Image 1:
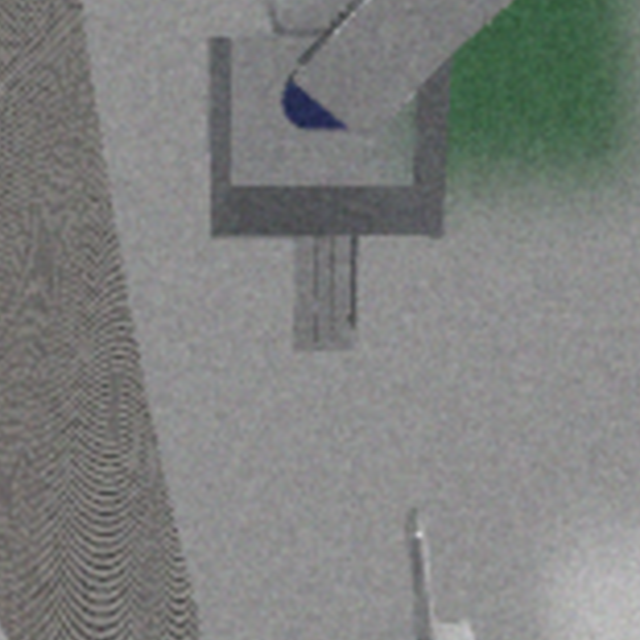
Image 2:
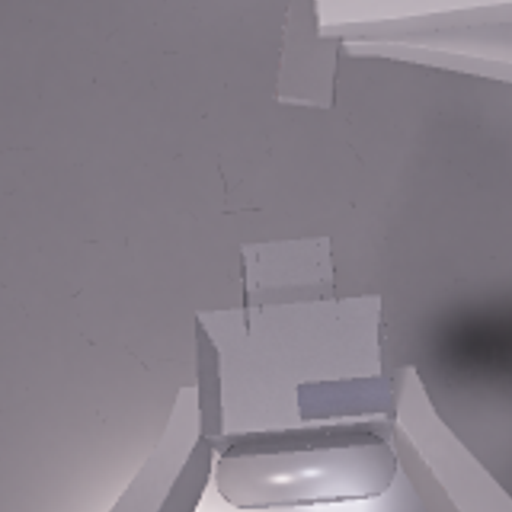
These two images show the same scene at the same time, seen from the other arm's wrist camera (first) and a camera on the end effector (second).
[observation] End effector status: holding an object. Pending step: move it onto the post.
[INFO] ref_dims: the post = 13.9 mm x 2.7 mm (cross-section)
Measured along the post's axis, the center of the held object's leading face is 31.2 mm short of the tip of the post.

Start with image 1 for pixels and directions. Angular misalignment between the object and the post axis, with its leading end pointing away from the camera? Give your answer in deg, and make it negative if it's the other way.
11
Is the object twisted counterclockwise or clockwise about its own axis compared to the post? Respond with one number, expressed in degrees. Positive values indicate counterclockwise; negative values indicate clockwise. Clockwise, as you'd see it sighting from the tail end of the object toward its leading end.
7
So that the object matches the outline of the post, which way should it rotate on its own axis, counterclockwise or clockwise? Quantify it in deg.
Clockwise, 7°
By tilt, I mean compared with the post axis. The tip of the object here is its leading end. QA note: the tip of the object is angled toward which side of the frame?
Left
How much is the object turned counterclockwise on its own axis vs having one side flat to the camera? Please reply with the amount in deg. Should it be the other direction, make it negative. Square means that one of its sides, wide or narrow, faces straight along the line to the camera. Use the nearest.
1
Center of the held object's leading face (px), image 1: (323, 330)
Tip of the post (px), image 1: (413, 520)
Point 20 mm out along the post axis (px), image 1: (399, 396)
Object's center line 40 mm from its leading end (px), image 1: (327, 61)
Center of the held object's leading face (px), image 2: (286, 247)
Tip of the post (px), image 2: (303, 104)
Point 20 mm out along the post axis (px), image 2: (294, 185)
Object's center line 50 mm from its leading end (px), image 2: (304, 468)
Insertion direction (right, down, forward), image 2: [0.10, -0.97, 0.23]
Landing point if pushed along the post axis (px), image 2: (301, 123)
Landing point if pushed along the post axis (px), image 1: (348, 526)
